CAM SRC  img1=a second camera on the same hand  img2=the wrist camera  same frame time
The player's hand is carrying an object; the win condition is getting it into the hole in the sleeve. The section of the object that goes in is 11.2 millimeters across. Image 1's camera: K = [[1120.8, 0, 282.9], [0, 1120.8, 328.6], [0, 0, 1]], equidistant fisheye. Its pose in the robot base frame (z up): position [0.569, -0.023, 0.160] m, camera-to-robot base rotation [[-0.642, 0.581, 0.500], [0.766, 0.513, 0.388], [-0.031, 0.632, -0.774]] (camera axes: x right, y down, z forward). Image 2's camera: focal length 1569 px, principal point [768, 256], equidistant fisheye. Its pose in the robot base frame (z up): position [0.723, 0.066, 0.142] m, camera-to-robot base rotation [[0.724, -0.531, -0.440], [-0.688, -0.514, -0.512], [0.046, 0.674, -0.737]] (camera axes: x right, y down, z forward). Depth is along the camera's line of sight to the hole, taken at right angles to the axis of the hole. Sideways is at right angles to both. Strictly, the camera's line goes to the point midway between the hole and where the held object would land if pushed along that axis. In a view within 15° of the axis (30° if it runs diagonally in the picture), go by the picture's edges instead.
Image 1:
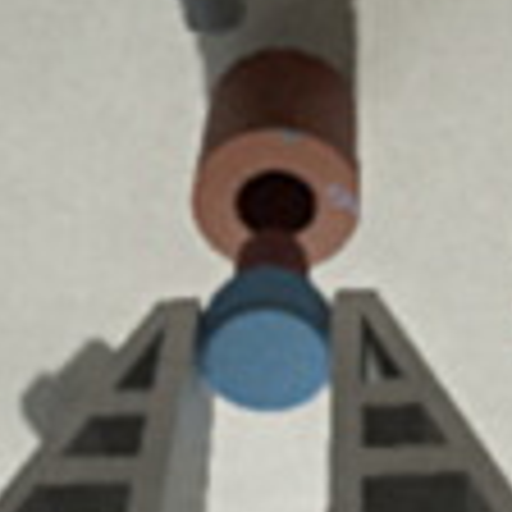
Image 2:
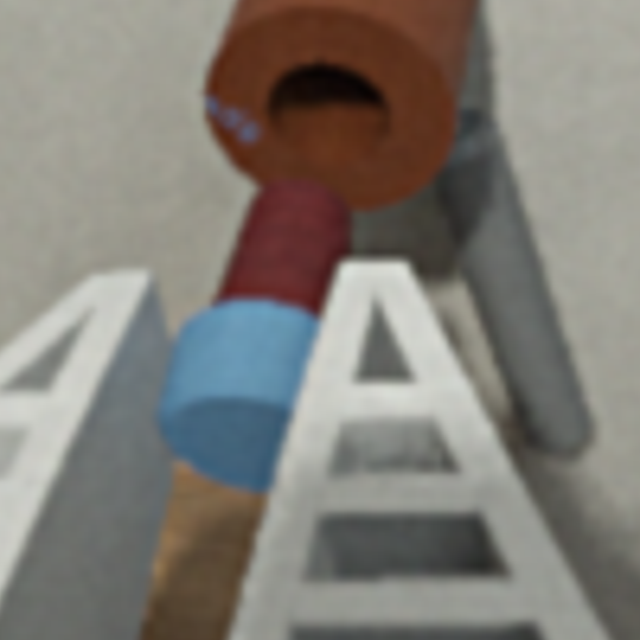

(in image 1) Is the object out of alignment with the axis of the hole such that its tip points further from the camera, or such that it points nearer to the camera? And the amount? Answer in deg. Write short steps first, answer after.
Tip at [272, 261]
20 mm back along its center line: [268, 344]
If it were straight, that would be at [265, 361]
The difference has a component of 16.7 px nearer to the camera
At about 6.54 px/mm, that's 16.7 / 6.54 = 2.6 mm
Its tail end leans asin(2.6 / 20) = 7° that way, so its tip points further from the camera
So: Further, 7°
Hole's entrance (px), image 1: [276, 205]
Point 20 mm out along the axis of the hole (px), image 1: [270, 291]
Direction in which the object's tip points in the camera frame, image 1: [0.02, -0.53, 0.85]
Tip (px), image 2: [301, 215]
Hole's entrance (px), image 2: [328, 114]
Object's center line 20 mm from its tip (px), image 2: [259, 405]
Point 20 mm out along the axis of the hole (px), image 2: [289, 259]
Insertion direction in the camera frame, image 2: [-0.05, -0.67, 0.74]
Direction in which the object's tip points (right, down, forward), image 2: [-0.02, -0.76, 0.65]
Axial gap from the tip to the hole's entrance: 14.1 mm
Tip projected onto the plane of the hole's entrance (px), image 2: [327, 117]
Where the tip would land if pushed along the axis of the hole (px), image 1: [276, 203]
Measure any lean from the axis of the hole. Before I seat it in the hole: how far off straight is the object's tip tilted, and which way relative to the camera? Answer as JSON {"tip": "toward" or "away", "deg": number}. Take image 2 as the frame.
{"tip": "toward", "deg": 7}
